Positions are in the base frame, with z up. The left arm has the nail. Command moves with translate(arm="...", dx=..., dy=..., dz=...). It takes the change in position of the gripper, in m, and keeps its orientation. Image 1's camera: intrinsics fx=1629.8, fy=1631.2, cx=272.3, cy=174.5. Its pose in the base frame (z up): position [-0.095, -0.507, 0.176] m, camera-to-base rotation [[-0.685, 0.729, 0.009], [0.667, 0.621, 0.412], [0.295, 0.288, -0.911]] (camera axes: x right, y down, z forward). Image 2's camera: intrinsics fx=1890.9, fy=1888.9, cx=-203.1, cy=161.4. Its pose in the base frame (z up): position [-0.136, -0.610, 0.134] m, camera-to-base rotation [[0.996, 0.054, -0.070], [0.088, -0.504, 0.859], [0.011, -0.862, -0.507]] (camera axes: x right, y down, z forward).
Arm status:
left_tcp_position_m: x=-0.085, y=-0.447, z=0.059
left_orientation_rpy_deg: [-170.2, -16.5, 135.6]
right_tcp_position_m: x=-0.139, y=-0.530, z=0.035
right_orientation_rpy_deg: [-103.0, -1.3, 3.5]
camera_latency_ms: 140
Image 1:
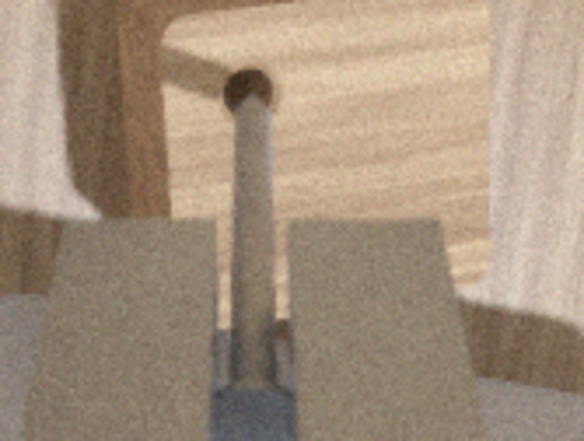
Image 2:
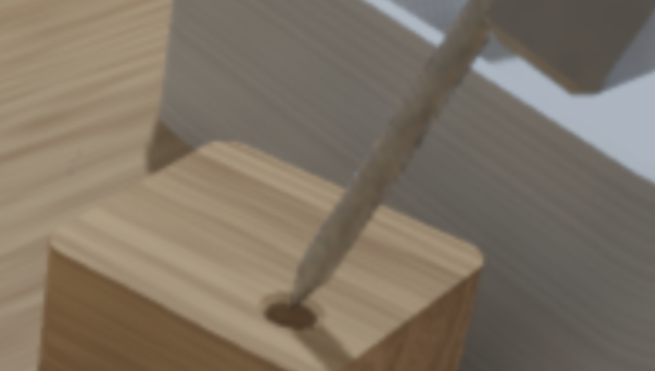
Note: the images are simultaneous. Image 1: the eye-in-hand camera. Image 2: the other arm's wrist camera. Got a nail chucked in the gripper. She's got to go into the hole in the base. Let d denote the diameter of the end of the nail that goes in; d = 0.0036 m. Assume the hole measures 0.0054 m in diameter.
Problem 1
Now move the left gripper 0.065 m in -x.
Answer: translate(arm="left", dx=-0.065, dy=0.000, dz=0.000)
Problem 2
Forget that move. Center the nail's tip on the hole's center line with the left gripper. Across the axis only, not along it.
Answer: translate(arm="left", dx=0.000, dy=0.000, dz=0.000)
